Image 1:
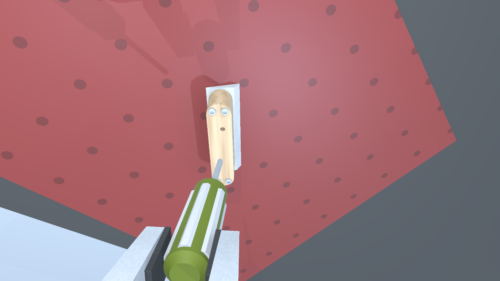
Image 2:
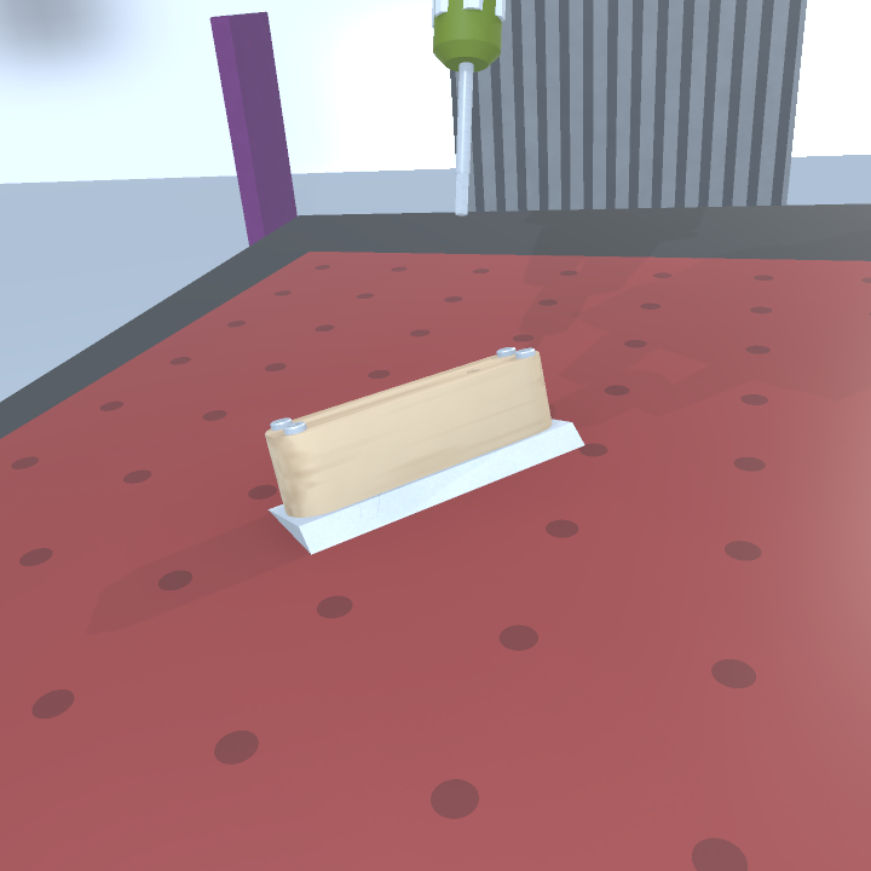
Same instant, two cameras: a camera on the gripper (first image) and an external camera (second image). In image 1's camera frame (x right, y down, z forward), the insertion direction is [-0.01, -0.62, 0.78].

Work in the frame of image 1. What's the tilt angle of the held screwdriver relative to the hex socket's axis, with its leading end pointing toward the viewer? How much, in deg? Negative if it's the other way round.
-17
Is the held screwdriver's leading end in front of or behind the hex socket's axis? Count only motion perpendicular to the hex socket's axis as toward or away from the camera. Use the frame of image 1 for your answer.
In front
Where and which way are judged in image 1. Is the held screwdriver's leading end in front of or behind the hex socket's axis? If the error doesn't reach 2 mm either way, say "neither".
In front
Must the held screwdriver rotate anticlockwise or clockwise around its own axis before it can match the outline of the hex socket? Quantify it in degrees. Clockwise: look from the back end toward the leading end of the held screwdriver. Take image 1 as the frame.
Unclear from this view: somewhere between 6° clockwise and 41° anticlockwise. A closer look or another angle would help.
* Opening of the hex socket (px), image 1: (222, 129)
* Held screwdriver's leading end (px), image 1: (220, 160)
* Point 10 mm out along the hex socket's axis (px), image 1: (221, 137)
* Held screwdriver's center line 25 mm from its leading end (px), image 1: (214, 179)
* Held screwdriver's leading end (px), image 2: (461, 214)
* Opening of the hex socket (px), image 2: (473, 371)
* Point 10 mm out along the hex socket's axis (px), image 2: (465, 333)
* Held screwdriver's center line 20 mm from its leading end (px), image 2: (464, 133)
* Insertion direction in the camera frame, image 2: [0.20, 0.95, 0.25]
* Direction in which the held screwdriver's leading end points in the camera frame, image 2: [-0.03, 1.00, 0.05]
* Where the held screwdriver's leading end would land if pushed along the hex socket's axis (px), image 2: (490, 366)
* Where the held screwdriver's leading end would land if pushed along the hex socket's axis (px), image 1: (223, 123)
